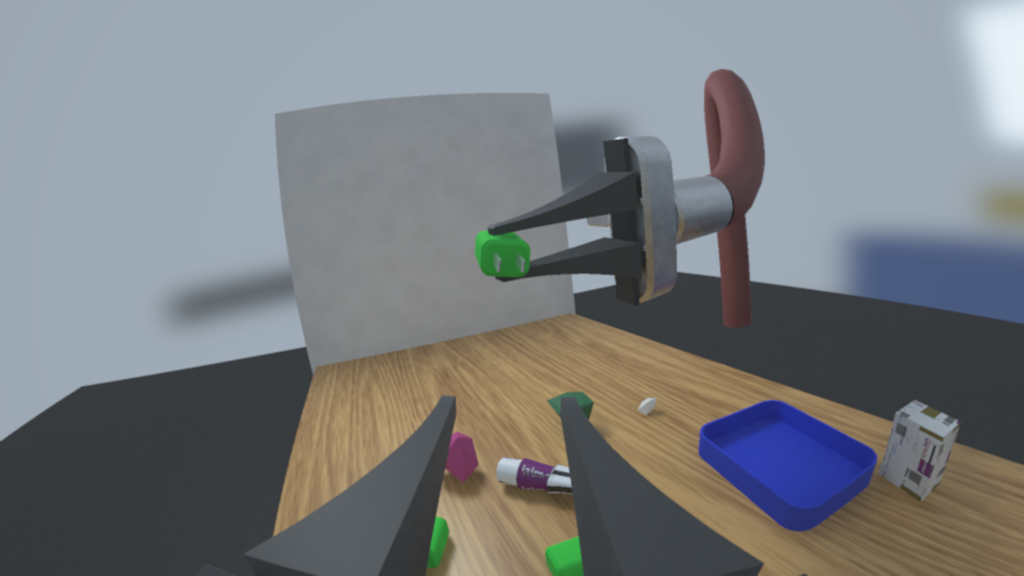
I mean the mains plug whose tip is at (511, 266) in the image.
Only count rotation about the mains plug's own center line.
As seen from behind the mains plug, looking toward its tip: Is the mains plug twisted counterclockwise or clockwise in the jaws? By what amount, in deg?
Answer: Counterclockwise, 12°

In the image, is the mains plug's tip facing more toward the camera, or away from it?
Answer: Toward
